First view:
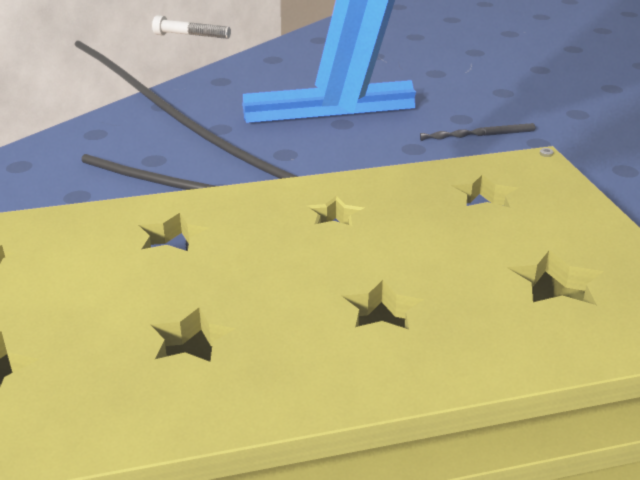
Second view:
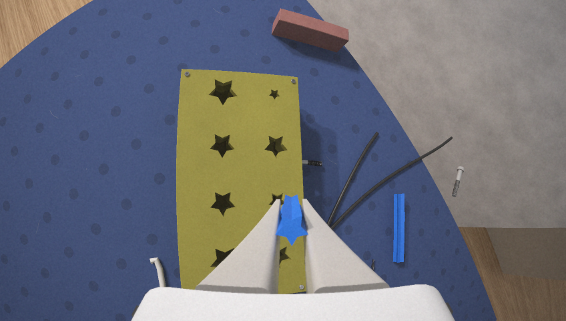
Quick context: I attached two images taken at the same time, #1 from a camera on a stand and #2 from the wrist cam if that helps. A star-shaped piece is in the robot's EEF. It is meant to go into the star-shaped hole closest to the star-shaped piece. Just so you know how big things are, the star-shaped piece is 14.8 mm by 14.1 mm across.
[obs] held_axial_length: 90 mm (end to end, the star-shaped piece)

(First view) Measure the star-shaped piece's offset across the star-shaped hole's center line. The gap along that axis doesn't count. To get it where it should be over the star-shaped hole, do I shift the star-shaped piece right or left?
left

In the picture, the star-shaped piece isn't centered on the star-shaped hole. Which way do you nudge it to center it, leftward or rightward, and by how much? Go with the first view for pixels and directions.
Leftward, 1.0 mm

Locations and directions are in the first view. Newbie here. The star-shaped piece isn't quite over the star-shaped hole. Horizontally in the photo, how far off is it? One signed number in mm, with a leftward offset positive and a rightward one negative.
-1.0 mm

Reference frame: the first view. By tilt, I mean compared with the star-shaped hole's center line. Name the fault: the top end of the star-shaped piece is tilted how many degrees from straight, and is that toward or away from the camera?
17 degrees toward the camera

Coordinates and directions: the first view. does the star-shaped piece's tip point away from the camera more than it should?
yes

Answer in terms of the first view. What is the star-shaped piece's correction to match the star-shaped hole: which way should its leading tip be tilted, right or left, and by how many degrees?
Right, 12 degrees

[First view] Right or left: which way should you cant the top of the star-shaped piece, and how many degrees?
Left, 12 degrees
